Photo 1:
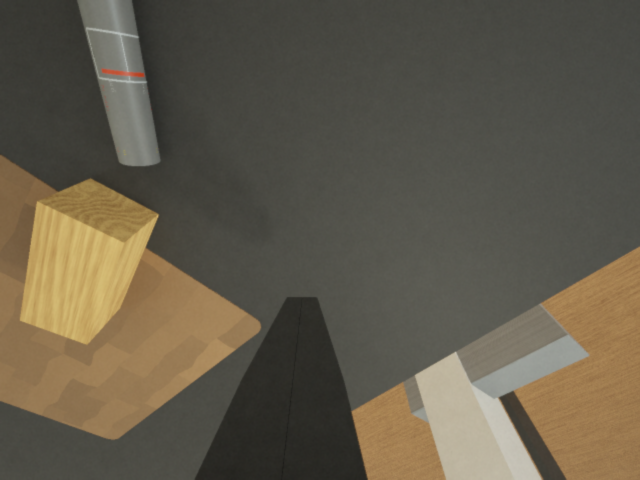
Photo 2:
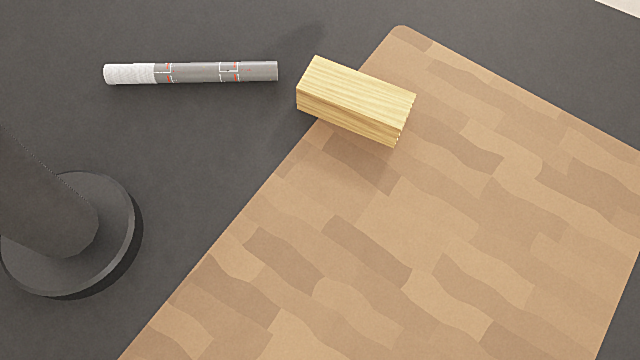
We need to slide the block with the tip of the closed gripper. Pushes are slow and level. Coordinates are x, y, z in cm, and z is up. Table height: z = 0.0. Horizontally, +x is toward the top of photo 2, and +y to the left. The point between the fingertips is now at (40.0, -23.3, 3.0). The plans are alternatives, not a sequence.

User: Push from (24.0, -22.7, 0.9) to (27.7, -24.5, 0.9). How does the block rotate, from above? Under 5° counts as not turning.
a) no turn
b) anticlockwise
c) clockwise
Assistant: b

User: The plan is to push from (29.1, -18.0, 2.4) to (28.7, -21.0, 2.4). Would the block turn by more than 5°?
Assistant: No

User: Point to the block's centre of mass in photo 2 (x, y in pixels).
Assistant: (354, 101)
